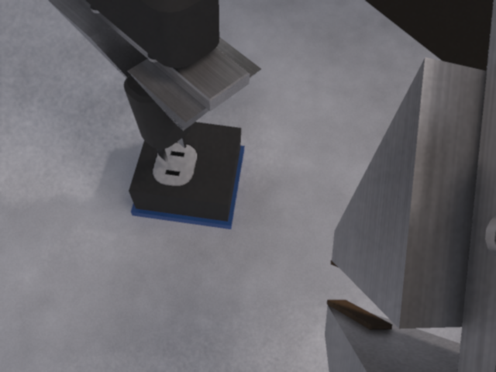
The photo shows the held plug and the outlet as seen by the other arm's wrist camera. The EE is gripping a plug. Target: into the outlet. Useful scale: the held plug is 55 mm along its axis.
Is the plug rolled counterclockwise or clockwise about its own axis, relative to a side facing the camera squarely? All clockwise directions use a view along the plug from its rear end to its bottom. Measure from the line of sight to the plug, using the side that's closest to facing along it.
counterclockwise
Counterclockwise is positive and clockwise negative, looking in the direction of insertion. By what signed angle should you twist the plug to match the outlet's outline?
+38°
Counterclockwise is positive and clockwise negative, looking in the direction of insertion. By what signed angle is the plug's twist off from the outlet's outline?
-38°
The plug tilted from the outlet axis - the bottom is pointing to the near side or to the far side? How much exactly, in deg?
near side, 1°
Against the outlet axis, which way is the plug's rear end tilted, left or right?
left
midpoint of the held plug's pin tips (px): (172, 151)
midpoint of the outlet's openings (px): (175, 163)
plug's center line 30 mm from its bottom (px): (163, 115)
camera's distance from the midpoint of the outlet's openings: 24.8 cm
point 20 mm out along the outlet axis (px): (171, 142)
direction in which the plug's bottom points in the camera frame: [0.01, 0.50, 0.86]
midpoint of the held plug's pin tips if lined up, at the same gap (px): (172, 151)
